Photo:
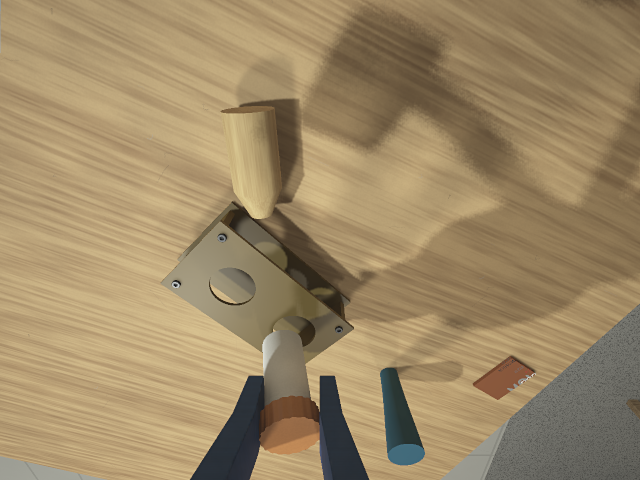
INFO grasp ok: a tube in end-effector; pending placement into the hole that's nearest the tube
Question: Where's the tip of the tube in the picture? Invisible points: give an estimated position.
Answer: (282, 342)
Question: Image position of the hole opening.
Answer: (294, 332)
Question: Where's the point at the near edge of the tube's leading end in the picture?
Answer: (283, 329)
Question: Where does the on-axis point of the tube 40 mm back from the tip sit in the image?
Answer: (289, 416)
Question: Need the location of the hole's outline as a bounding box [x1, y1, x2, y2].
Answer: [272, 315, 315, 348]
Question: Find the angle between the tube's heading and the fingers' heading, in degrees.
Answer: 15 degrees
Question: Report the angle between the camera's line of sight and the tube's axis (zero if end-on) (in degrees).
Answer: 47 degrees
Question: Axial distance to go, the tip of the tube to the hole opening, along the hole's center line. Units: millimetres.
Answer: 3.5 mm
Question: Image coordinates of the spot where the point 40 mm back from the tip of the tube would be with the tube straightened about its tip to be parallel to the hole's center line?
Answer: (272, 415)
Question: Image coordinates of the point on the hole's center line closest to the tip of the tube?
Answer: (293, 337)
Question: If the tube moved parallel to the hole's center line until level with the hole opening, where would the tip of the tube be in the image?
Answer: (282, 337)
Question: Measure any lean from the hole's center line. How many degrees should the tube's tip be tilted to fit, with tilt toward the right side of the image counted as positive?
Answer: 10°
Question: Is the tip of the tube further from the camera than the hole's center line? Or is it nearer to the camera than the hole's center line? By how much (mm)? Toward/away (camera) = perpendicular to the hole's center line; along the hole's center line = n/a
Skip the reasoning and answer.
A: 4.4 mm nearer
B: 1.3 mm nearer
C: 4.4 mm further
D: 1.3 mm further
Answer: C
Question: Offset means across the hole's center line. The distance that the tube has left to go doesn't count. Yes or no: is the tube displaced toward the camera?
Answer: No
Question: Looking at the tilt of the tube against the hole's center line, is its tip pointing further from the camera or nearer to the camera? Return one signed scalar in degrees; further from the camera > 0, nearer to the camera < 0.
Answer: -1
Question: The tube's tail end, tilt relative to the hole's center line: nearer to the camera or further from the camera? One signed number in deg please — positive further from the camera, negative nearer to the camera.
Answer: 1
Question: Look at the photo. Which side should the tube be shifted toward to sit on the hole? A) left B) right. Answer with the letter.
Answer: B
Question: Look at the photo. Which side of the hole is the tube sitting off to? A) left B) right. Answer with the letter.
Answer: A
